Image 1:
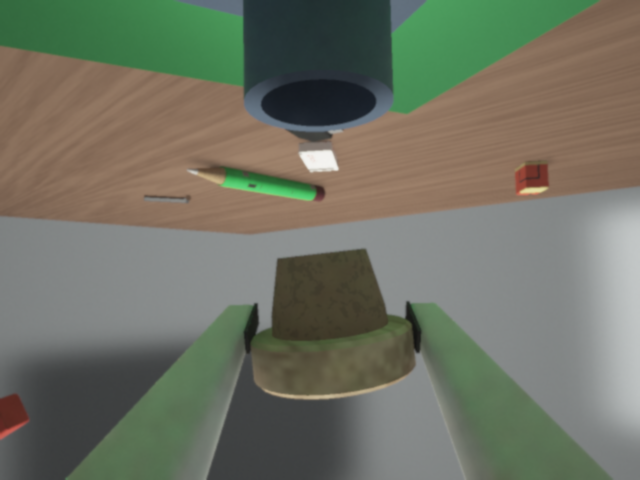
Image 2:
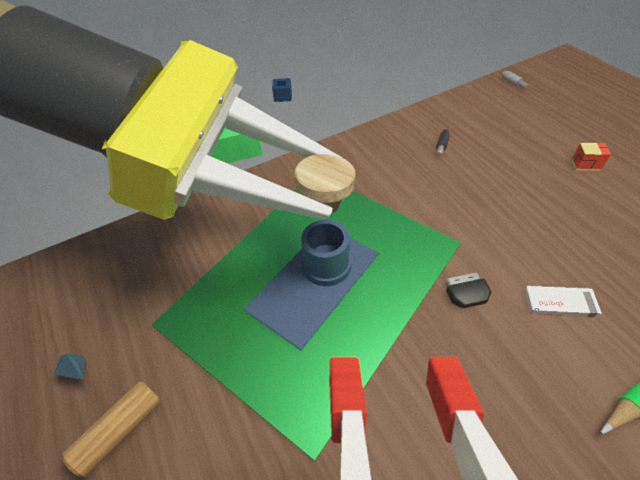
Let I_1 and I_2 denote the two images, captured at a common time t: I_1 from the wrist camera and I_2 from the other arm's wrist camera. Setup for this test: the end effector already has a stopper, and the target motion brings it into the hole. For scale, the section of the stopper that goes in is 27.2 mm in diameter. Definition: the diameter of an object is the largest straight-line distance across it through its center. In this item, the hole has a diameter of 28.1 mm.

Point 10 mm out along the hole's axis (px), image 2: (324, 229)
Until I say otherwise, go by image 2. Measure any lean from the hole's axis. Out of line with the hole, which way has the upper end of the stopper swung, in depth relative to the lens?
Away from the lens
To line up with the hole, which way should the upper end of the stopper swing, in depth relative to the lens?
Toward the lens
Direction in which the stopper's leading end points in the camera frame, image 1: [-0.11, -0.99, 0.01]
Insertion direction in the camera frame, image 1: [-0.02, -1.00, 0.06]
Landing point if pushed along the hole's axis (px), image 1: (318, 106)
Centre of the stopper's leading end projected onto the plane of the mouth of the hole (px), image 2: (325, 237)
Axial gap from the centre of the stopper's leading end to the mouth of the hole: 36.0 mm
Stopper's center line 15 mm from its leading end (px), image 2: (324, 187)
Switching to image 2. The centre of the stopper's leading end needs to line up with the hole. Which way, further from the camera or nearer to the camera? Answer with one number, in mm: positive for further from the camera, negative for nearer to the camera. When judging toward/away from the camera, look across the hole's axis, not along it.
0.0
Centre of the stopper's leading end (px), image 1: (321, 253)
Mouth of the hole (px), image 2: (325, 237)
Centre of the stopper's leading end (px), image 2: (323, 204)
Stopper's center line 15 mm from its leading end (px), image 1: (328, 315)
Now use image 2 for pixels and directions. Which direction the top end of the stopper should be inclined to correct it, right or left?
It should be inclined to the left.
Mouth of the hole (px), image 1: (318, 106)
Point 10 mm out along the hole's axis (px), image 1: (319, 146)
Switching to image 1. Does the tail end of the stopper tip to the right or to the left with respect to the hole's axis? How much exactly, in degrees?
Right, 5°
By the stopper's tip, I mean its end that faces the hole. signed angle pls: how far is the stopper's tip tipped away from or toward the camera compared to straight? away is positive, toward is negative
-3°
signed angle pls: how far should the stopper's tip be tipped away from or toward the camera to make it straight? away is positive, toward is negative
+3°
